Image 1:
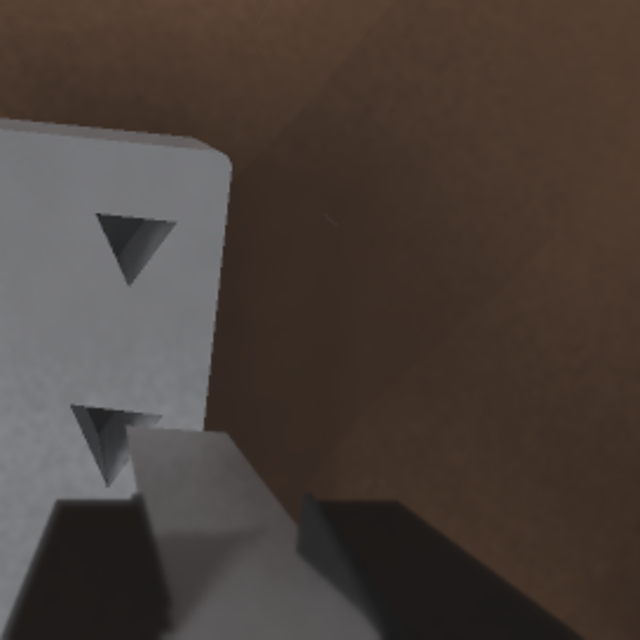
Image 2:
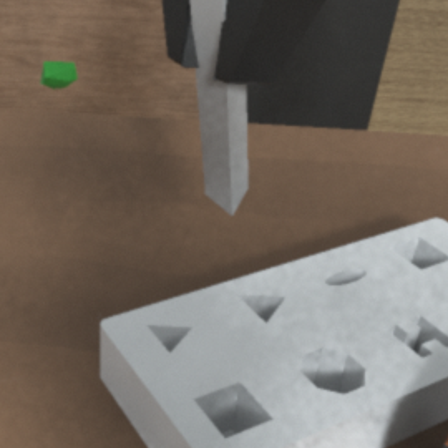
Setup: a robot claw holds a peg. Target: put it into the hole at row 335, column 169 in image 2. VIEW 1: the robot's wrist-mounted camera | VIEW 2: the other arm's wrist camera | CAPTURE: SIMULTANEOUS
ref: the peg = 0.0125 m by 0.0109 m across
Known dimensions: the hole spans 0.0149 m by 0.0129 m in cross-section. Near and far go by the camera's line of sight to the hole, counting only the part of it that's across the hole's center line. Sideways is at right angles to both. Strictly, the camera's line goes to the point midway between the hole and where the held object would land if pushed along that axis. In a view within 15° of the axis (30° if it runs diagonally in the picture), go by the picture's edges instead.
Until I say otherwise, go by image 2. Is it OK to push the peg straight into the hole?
Not yet. Swing the peg's back end 8° to the right and 13° away from the viewer, pivoting on its tip. Turn it 5° clockwise, as seen from its back end. Move the peg 13.1 mm to the left and 11.0 mm toward the viewer. Then guide it straight in.
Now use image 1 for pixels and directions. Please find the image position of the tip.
[175, 459]
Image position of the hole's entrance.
[133, 241]
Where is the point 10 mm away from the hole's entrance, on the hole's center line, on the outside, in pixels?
[141, 255]
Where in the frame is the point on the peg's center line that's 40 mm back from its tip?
[225, 584]
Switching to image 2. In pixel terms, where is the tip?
[228, 199]
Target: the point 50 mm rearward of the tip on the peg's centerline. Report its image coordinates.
[221, 43]
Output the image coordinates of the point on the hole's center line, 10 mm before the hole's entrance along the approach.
[171, 310]
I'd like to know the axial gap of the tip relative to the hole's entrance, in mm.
44.6 mm
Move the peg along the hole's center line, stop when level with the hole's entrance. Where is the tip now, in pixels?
[212, 318]
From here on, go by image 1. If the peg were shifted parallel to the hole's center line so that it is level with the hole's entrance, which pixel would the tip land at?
[131, 334]
